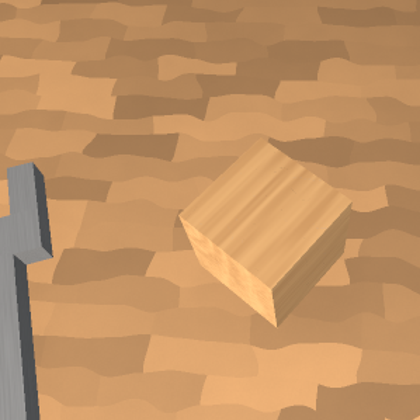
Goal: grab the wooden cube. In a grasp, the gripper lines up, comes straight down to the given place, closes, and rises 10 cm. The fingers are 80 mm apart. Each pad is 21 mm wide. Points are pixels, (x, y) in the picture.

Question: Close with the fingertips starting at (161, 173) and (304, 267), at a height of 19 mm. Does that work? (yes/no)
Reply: no
